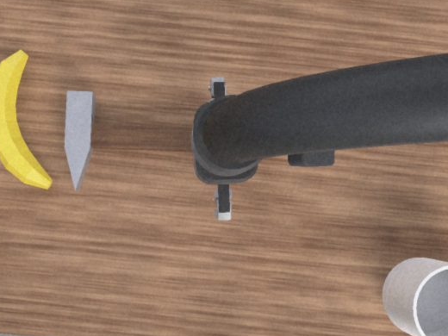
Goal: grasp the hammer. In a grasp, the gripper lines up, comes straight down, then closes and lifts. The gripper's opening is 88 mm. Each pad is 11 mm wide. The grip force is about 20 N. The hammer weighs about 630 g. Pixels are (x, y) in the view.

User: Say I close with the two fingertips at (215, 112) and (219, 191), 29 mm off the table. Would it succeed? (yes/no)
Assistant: no
